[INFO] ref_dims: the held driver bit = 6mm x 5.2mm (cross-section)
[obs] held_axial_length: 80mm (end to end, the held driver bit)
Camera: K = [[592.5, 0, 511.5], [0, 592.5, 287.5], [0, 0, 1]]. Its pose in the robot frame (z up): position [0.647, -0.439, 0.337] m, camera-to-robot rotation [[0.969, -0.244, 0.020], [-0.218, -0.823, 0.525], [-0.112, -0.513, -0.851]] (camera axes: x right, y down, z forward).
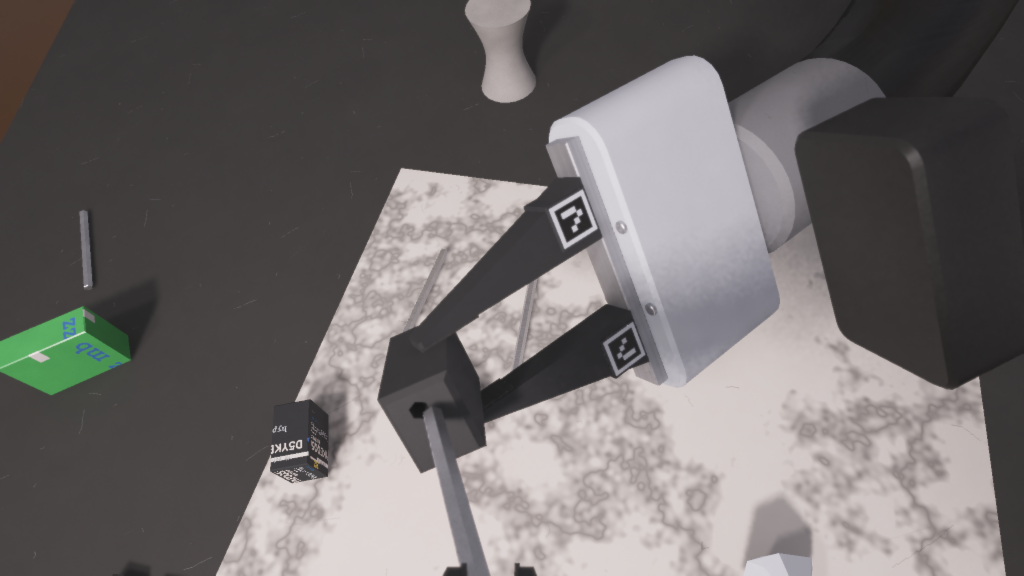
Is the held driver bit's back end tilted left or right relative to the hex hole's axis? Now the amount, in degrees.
Right, 9.4°
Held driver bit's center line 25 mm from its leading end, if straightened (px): (430, 468)
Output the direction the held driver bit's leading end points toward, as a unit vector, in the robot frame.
[-0.15, 0.82, -0.56]
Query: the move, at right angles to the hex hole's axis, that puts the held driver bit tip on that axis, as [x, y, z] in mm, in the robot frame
[-3.5, 0.7, 1.0]
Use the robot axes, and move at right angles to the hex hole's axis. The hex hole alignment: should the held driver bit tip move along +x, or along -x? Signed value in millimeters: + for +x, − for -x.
-3.5
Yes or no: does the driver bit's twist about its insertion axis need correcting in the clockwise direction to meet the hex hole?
No
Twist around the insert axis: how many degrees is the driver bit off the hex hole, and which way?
18.4°, clockwise
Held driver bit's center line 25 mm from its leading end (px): (447, 468)
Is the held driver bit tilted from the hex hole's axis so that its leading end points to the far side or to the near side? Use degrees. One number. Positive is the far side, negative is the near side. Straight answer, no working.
-0.3
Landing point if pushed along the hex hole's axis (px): (432, 410)
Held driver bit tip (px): (432, 414)
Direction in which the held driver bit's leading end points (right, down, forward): [-0.26, -0.35, 0.90]
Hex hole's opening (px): (419, 410)
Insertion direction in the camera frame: [-0.10, -0.34, 0.94]
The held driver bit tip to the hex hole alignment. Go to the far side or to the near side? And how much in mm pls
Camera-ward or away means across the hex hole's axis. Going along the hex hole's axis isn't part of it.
0.0 mm
